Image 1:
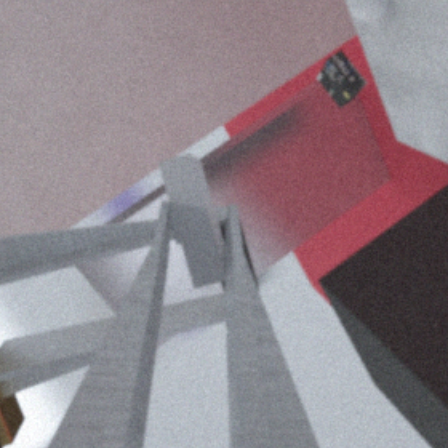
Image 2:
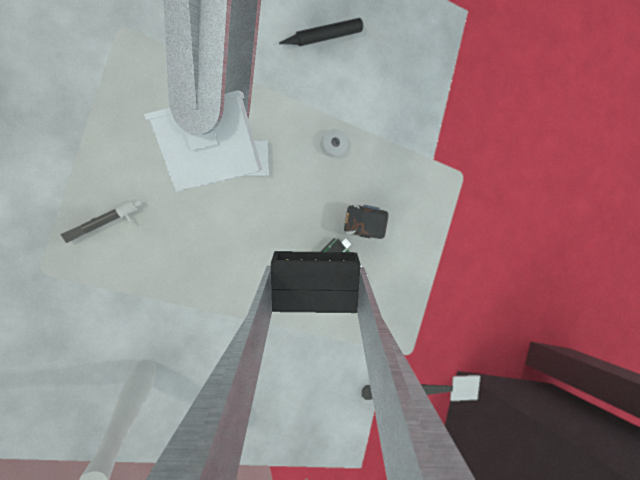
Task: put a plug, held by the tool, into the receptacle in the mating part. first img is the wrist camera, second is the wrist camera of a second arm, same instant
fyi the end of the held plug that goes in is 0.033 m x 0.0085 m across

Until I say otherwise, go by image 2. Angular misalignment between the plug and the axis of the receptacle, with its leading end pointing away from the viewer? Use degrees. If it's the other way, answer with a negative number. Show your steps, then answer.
Leading end at (220, 180)
10 mm back along its center line: (211, 154)
If it were straight, that would be at (217, 153)
The difference has a component of 0.3 px away from the viewer
At about 0.47 px/mm, that's 0.3 / 0.47 = 0.6 mm
Its rear end leans asin(0.6 / 10) = 3° that way, so its leading end points toward the viewer
Final answer: -3
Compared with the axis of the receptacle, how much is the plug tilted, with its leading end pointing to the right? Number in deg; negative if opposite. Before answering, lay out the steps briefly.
Leading end at (220, 180)
10 mm back along its center line: (211, 154)
If it were straight, that would be at (217, 153)
The difference has a component of 6.6 px to the left
At about 2.73 px/mm, that's 6.6 / 2.73 = 2.4 mm
Its rear end leans asin(2.4 / 10) = 14° that way, so its leading end points to the right
Final answer: +14
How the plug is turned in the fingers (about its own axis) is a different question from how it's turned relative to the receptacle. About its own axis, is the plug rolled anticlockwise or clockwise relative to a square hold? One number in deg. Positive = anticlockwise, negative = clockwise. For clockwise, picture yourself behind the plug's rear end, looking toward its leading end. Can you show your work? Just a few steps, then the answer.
Across its leading end, its midline runs from (179, 190) to (261, 170)
Square in the fingers, that would run from (186, 187) to (256, 172)
So it's rolled about 19° anticlockwise
Final answer: +19
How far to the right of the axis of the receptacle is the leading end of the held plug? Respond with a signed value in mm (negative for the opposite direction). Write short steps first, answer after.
Leading end at (220, 180), receptacle at (315, 256)
Gap along the axis ≈ 31.9 mm
Pushed straight in, it lands at (226, 256)
Its miss has a component of 89.6 px to the left
Scale that way ≈ 2.4 px/mm
Offset = 89.6 / 2.4 = 37.3 mm
Final answer: -37.3
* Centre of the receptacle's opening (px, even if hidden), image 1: (234, 273)
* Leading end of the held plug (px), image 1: (201, 211)
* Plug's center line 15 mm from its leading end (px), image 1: (196, 216)
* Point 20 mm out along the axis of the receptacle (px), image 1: (235, 298)
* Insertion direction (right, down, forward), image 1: [0.03, -0.23, 0.97]
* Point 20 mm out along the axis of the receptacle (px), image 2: (316, 210)
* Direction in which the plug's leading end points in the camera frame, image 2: [0.23, 0.92, 0.31]
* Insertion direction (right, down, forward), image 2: [-0.02, 0.94, 0.34]
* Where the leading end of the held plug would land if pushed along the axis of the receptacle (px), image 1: (204, 183)
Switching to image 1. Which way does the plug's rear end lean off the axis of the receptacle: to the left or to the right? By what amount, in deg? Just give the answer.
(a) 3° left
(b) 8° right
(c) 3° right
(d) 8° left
a
